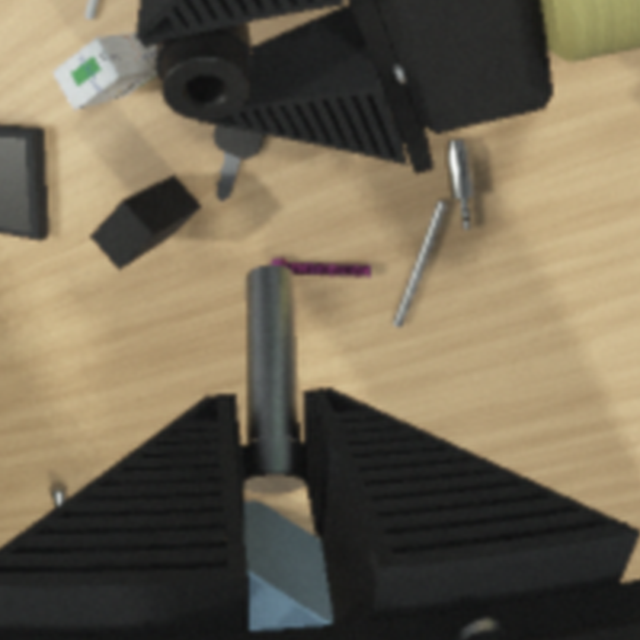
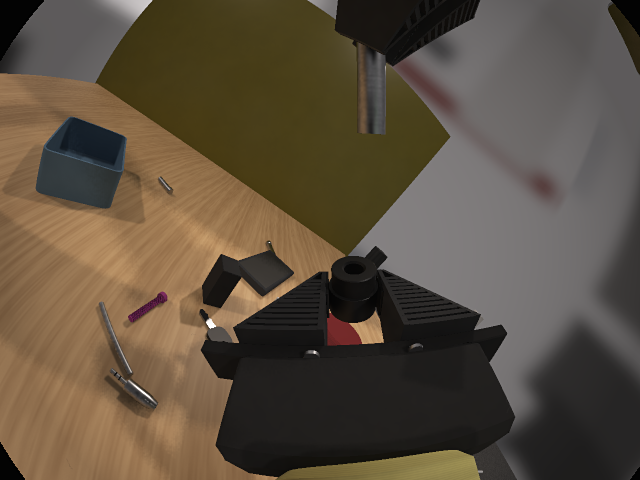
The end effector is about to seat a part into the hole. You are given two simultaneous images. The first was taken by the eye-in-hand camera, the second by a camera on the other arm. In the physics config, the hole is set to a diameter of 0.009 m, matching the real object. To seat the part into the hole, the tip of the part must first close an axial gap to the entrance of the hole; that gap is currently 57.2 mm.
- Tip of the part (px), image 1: (269,278)
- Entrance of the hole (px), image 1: (205,91)
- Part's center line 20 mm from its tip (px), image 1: (272,380)
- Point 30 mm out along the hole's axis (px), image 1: (210,190)
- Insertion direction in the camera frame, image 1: [-0.02, -0.87, 0.49]
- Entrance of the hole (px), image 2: (354,267)
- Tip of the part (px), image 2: (371,133)
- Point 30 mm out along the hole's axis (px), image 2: (355,203)
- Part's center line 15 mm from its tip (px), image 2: (371,86)
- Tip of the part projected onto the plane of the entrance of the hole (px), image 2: (365,284)
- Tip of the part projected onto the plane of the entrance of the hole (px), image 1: (248,64)
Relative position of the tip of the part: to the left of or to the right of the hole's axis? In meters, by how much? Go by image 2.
0.0051 m right
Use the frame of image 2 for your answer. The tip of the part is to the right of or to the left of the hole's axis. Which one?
Right
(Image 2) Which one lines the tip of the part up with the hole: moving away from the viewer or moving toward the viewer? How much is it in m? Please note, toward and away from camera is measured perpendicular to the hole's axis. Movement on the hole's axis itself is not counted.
0.0115 m away
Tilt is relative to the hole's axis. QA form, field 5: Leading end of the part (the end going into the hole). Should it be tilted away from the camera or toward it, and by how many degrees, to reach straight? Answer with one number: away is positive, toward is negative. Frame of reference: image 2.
3°
